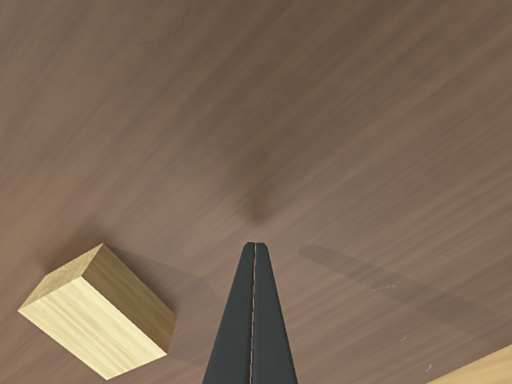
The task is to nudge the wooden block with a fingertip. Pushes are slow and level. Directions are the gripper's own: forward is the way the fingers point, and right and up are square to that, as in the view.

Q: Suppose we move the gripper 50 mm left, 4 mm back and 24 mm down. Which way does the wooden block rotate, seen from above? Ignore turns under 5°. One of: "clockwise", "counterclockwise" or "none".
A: counterclockwise
